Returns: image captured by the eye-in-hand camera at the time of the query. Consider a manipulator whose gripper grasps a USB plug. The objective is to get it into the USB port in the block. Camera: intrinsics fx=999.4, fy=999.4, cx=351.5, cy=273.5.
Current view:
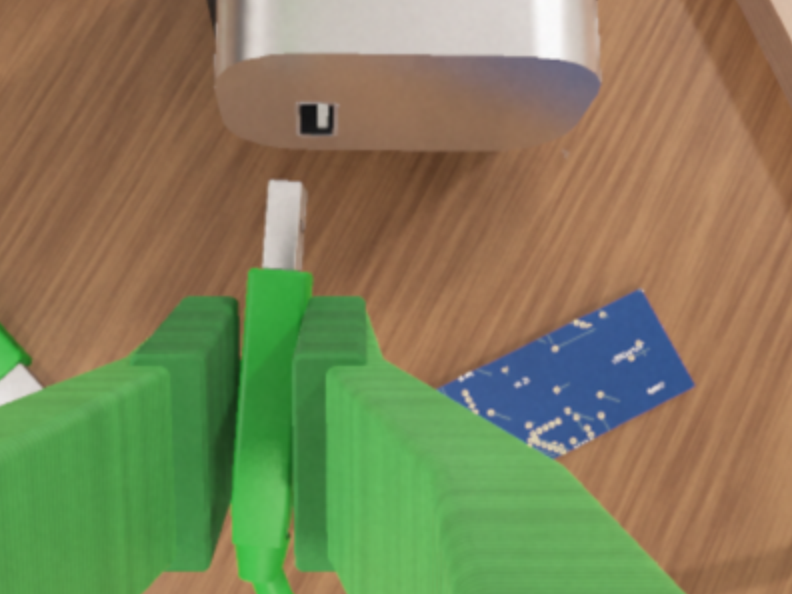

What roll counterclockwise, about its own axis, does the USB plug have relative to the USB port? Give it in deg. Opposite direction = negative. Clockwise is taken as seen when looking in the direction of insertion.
2

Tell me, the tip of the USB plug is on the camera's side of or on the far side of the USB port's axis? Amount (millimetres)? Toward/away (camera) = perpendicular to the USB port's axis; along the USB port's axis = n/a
Camera's side, 4.3 mm

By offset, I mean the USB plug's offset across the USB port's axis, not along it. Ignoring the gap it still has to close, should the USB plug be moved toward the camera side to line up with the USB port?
No

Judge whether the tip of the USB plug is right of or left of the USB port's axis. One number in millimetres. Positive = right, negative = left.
-3.9

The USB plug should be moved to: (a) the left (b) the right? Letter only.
b

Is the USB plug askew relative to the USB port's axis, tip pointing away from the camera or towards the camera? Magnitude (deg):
Towards, 12°

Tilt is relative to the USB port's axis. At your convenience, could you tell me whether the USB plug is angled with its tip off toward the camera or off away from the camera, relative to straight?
Toward

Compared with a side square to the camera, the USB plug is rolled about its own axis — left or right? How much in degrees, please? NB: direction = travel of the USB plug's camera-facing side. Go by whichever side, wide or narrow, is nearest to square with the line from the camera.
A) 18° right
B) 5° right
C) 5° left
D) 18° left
C

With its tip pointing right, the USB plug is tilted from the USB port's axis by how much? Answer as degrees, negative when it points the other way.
4

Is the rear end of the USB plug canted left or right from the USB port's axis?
Left

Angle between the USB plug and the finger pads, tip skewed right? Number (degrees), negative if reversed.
4

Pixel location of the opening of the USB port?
[316, 120]

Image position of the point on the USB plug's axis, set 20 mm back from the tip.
[278, 327]

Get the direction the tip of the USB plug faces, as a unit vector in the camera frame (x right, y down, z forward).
[0.08, -1.00, 0.01]

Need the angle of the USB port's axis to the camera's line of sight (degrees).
69°

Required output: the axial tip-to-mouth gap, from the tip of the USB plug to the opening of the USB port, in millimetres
11.4 mm

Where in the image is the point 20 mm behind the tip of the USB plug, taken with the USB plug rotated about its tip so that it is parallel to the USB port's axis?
[286, 326]

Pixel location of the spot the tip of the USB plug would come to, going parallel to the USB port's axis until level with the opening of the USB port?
[290, 108]

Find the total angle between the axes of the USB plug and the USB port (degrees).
13°

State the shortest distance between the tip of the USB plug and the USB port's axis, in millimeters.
5.8 mm
